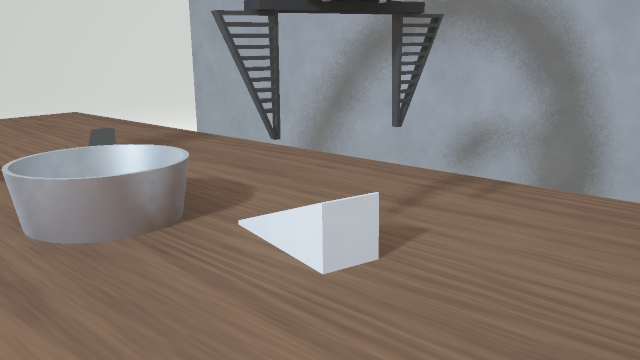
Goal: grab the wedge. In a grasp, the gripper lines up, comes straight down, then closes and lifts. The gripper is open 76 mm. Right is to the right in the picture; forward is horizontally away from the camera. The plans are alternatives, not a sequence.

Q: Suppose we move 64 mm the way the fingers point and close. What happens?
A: It's held firmly, and lifts cleanly.

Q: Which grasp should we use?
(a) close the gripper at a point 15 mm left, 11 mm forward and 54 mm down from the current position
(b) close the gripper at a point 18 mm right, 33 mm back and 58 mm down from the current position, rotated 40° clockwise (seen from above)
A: (a)

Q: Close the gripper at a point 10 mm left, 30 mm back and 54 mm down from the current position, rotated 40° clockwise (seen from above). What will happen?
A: It slips out as the fingers close.

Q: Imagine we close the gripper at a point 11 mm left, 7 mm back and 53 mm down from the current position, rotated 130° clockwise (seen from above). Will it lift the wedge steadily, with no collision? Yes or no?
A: No

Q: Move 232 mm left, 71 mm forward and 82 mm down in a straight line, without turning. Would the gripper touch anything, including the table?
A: Yes.

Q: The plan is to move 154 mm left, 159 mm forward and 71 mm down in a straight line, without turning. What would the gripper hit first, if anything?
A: The pan
